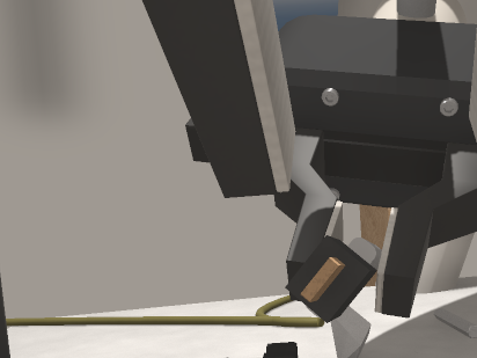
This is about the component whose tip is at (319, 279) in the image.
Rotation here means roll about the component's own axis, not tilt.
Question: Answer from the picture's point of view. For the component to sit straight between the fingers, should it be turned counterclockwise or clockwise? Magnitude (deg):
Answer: Counterclockwise, 31°
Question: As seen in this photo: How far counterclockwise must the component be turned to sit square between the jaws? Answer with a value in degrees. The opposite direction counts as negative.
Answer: 31
